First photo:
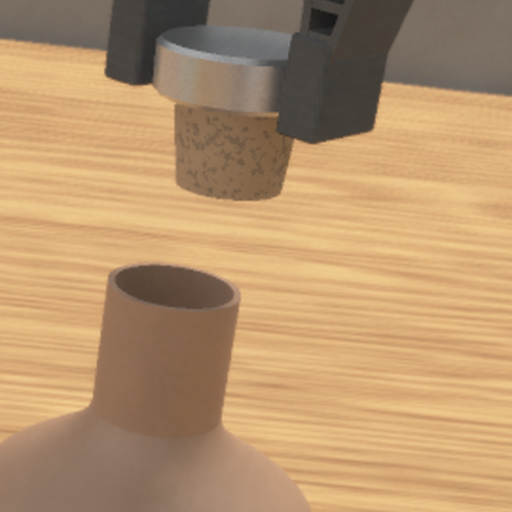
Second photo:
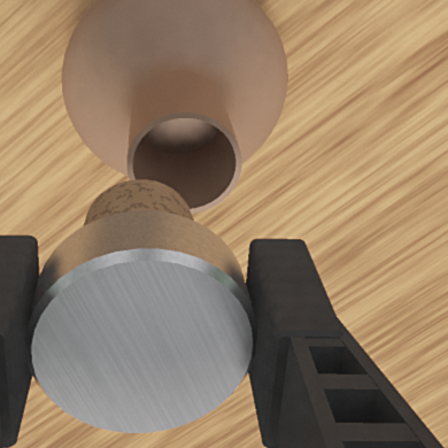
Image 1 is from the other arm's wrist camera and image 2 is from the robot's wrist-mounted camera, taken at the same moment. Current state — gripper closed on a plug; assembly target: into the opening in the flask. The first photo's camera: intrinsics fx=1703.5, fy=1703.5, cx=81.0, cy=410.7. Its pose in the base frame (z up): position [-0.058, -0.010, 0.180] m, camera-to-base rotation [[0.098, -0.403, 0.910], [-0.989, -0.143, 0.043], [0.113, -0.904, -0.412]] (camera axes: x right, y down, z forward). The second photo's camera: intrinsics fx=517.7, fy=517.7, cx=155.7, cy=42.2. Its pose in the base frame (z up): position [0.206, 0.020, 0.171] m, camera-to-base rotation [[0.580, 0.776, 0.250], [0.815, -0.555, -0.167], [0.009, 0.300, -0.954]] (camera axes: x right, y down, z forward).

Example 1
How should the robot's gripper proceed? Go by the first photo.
Tilt the plug's rear end 2 deg right, pivoting on its leading end. Move the plug 7 mm left and 7 mm away from the camera. Then slide it straight in.
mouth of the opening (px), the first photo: [174, 286]
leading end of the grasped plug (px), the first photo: [228, 185]
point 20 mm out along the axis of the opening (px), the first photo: [188, 189]
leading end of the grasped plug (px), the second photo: [139, 226]
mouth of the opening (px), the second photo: [184, 165]
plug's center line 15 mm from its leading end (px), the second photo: [141, 286]
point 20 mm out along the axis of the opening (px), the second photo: [190, 219]
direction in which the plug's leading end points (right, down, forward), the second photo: [-0.05, -0.30, 0.95]
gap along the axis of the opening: 24 mm
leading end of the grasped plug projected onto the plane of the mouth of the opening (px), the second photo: [141, 160]
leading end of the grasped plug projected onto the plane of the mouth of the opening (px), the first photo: [210, 303]
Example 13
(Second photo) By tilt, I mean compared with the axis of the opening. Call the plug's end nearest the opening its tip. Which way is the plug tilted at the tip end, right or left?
Left
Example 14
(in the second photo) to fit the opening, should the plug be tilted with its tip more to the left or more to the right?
right
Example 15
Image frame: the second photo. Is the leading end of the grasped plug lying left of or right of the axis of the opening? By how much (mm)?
10 mm left
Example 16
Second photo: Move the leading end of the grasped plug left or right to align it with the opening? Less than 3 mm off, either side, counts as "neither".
right
